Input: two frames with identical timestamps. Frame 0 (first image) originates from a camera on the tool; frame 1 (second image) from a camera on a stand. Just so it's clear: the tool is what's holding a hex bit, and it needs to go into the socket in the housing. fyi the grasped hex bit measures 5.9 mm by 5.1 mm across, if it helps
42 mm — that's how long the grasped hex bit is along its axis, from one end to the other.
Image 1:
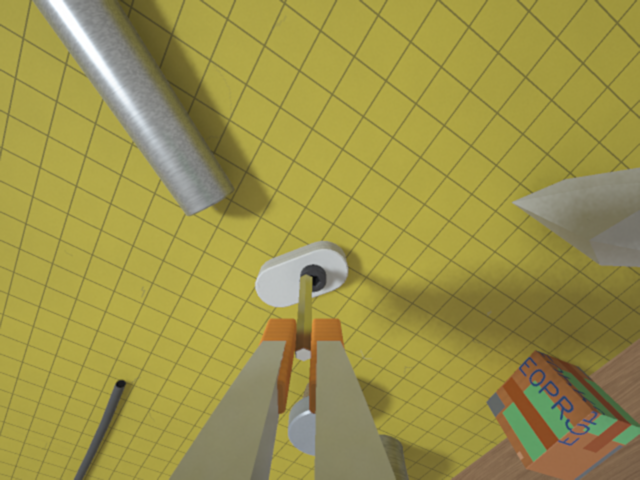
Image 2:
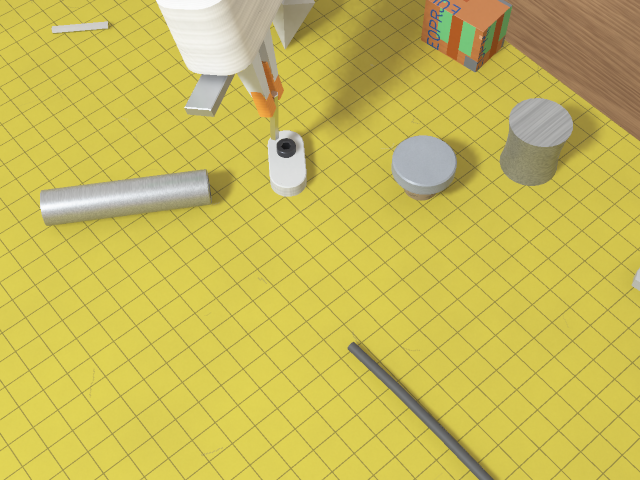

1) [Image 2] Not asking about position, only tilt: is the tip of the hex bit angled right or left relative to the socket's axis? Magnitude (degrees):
Left, 2°
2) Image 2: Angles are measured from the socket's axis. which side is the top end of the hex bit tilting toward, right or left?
right
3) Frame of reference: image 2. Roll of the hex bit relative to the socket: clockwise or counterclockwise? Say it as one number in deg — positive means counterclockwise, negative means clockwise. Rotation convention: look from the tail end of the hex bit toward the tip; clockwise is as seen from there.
-22
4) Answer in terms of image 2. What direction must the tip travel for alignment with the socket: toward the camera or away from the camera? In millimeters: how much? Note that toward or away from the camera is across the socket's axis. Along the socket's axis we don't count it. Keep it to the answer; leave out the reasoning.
Away, 0.3 mm
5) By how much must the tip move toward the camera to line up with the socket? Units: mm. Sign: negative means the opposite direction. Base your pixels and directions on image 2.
-0.3
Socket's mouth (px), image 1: (313, 281)
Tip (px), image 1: (306, 279)
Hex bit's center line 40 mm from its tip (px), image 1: (303, 350)
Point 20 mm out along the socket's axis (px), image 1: (312, 306)
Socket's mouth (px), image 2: (286, 145)
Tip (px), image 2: (274, 137)
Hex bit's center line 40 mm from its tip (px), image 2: (273, 95)
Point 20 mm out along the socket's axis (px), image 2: (284, 125)
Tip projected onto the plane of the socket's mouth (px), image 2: (275, 146)
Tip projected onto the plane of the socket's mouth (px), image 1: (306, 269)
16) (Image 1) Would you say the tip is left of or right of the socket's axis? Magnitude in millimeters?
Left, 3.3 mm
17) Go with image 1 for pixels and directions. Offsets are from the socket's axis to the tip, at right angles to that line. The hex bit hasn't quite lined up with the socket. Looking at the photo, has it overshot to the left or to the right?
It has overshot to the left.
